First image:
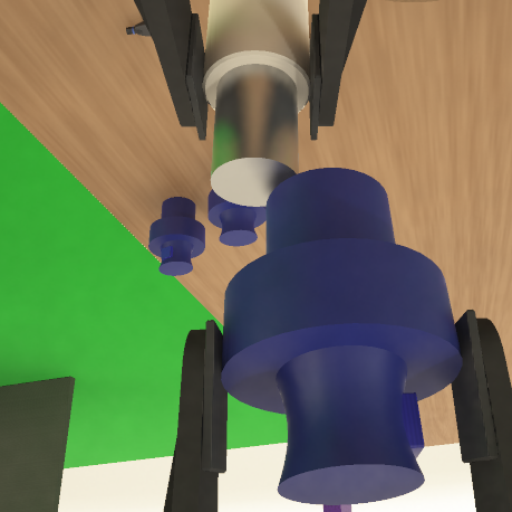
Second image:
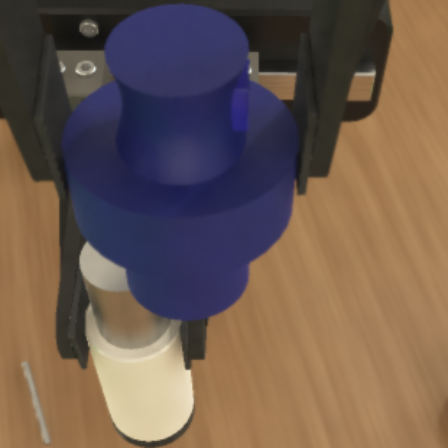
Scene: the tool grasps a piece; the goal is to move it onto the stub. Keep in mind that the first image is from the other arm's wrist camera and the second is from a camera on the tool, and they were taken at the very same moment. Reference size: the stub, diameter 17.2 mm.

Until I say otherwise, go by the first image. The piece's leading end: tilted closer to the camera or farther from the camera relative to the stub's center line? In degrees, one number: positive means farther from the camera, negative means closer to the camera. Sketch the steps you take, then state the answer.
If it were straight, the piece would be seen about 59° from end-on
It's seen about 53° from end-on
Its tail end leans 59 - 53 = 6° closer to the camera, so its leading end points farther from the camera
Answer: 6
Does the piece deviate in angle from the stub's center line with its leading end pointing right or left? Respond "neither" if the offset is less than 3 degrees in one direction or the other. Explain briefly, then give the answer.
Leading end at (327, 206)
50 mm back along its center line: (349, 472)
If it were straight, that would be at (341, 479)
The difference has a component of 6.0 px right
At about 6.51 px/mm, that's 6.0 / 6.51 = 0.9 mm
Its tail end leans asin(0.9 / 50) = 1° that way, so its leading end points left
Answer: neither
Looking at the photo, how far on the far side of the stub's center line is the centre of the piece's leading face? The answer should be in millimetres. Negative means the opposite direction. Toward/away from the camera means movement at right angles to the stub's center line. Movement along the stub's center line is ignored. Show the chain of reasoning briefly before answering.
The first image: leading end at (327, 206), stub at (255, 183)
The second image: leading end at (188, 273), stub at (121, 257)
Let g be the gap along the axis, d the offset away from the first image's camera, and s the offset to the right in the first image
s ≈ 14.1 mm
In the first image it looks 4.3 mm out along the axis: 0.83 g + 0.55 d - 0.04 s = 4.3
In the second image it looks -5.8 mm out along the axis: 0.61 g - 0.77 d - 0.19 s = -5.8
Solving: g = 2.1 mm, d = 5.7 mm
Answer: 5.7
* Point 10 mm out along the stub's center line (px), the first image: (254, 228)
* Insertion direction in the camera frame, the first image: [-0.02, -0.85, 0.53]
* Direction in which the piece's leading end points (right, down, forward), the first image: [-0.04, -0.79, 0.61]
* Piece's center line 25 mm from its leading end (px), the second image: (183, 180)
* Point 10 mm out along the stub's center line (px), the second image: (115, 227)
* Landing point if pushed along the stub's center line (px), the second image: (188, 279)
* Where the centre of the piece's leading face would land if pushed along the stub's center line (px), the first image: (326, 197)
